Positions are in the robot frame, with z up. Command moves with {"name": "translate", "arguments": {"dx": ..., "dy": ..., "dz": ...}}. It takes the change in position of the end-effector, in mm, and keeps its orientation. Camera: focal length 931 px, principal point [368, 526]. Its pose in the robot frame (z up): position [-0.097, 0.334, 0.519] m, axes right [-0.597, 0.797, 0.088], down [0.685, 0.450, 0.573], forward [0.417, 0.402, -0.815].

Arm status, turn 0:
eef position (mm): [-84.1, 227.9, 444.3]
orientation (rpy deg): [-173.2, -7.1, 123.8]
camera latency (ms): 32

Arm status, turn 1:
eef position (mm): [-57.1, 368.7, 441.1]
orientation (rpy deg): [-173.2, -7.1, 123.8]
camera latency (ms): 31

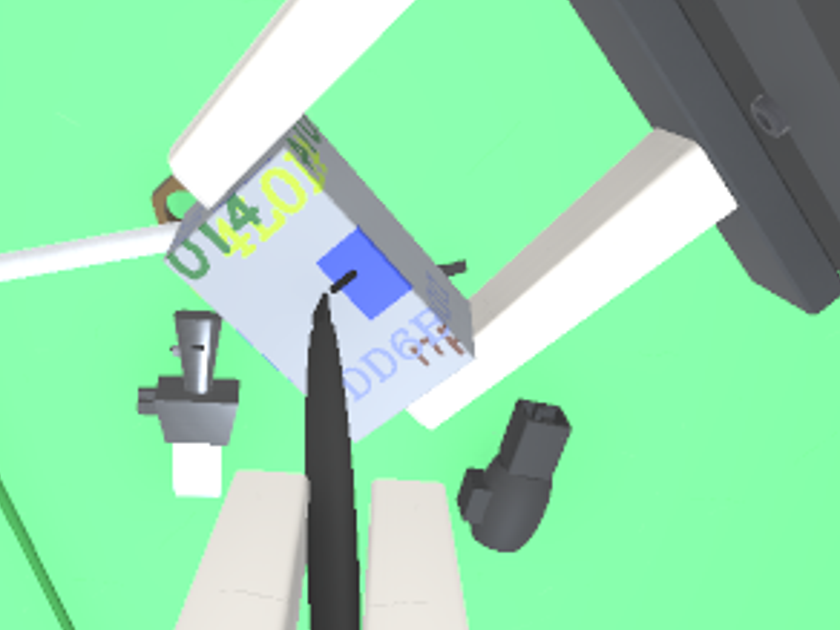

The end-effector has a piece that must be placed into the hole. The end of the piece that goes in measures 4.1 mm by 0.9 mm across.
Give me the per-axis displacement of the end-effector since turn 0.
[27.0, 140.8, -3.2]
